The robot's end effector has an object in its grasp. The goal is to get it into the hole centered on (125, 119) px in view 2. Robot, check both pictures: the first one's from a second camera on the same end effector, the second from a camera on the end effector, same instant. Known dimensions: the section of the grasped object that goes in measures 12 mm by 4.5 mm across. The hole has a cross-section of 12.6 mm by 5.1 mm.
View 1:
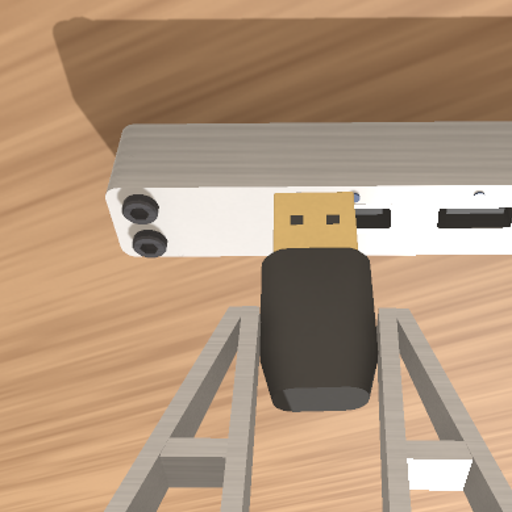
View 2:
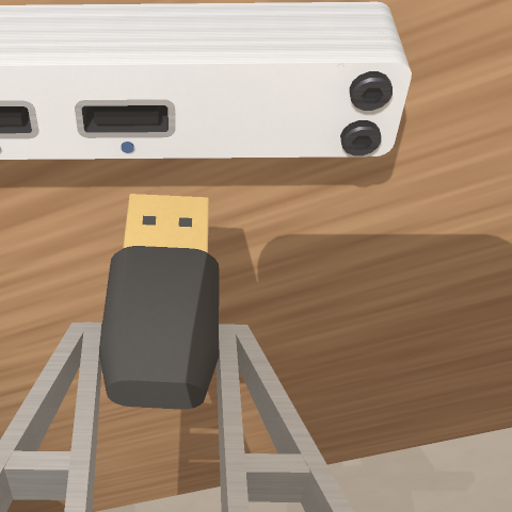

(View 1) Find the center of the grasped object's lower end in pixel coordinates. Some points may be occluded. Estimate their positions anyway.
(313, 201)
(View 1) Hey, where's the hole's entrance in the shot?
(353, 218)
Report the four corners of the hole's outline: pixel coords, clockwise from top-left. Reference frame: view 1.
(315, 208), (391, 208), (390, 228), (316, 229)
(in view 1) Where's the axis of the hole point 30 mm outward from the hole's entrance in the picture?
(356, 374)
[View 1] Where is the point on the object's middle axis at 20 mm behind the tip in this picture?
(317, 309)
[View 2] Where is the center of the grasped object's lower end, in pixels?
(169, 205)
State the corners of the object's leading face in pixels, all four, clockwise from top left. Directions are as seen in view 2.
(129, 192), (209, 196), (207, 217), (129, 213)
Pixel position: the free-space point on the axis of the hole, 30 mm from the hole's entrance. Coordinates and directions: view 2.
(115, 276)
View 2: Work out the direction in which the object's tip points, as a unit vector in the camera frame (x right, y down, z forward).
[0.04, -0.72, 0.69]
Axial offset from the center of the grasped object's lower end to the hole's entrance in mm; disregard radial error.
6.7 mm
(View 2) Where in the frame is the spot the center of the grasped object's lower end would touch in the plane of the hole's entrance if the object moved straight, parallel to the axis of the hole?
(169, 175)
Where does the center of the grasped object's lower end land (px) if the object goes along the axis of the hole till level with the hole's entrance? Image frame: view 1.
(314, 170)
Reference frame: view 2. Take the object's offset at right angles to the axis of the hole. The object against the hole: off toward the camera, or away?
away
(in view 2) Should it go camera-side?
Yes.
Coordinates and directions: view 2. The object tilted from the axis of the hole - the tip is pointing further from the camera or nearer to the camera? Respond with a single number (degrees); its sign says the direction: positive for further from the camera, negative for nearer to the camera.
+1.0
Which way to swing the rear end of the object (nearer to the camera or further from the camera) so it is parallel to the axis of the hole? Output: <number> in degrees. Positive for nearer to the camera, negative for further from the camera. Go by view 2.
-1.0
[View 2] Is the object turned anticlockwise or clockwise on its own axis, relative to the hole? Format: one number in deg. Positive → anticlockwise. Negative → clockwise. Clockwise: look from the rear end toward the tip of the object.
-1.9
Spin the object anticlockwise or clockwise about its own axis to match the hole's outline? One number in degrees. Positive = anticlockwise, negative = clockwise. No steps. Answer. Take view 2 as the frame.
+1.9
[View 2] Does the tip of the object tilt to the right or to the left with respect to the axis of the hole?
right
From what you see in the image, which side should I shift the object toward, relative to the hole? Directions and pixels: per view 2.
The left
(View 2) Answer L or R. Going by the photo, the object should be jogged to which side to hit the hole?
L
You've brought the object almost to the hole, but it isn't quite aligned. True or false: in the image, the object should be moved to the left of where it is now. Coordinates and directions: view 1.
False
